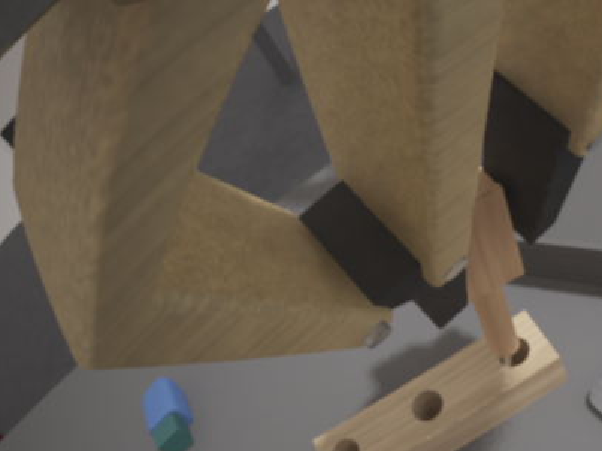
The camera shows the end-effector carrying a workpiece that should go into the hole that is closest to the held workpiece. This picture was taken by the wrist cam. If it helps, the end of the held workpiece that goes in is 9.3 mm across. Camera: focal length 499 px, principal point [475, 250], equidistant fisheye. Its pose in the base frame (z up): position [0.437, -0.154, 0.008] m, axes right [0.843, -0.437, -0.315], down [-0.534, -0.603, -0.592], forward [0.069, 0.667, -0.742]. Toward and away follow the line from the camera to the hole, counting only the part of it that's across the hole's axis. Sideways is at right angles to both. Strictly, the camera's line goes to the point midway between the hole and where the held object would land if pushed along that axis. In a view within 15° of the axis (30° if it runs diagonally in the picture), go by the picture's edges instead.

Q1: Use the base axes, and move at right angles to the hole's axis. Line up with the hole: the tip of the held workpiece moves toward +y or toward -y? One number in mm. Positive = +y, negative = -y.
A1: -1

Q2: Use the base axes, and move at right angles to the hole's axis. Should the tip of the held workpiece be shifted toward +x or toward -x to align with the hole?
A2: +x

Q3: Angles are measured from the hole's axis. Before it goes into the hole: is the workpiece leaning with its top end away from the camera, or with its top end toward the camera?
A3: away

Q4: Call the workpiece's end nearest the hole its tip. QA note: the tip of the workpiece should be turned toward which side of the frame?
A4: Right

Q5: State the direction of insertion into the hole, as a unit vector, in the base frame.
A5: [0.00, 0.00, -1.00]

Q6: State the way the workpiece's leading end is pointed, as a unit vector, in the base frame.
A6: [-0.14, -0.11, -0.98]

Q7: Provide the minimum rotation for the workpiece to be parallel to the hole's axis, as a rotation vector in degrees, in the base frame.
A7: [7, -8, 0]

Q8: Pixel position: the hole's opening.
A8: [513, 351]

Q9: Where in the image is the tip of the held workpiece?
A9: [504, 345]

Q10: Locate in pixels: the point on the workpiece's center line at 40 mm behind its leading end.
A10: [473, 252]

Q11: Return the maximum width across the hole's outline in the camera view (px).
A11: 34 px

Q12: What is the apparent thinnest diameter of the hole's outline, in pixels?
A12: 29 px

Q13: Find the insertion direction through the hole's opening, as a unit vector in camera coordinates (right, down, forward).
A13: [0.31, 0.59, 0.74]

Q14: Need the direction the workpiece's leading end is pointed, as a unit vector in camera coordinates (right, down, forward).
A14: [0.24, 0.73, 0.64]

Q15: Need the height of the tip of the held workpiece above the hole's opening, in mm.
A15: 5 mm

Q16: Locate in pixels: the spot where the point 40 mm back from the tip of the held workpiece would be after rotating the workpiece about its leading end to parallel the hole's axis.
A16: [461, 274]

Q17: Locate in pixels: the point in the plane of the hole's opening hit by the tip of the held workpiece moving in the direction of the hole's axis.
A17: [509, 352]

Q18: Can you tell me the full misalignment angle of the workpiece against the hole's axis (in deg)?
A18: 10°
